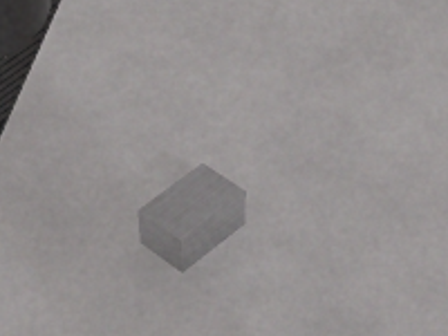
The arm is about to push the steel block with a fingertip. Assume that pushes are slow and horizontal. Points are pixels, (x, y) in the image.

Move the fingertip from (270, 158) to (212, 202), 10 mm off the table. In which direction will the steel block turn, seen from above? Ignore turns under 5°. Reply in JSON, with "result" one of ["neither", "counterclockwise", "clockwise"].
{"result": "neither"}
